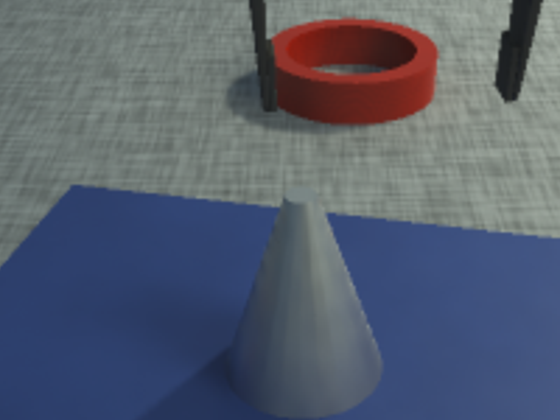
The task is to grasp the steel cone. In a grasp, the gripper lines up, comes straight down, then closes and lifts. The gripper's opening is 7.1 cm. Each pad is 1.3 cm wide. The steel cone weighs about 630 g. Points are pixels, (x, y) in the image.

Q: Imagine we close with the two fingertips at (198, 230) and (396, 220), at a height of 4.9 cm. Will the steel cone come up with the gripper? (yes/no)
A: no
